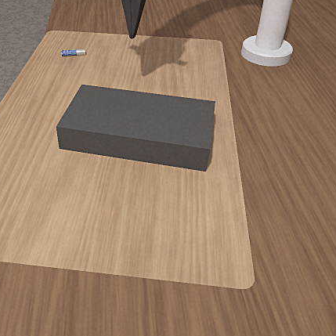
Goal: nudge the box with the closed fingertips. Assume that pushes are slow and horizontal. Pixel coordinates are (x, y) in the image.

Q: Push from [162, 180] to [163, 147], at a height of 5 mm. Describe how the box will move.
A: It slides, and turns counterclockwise by about 10° (seen from above).
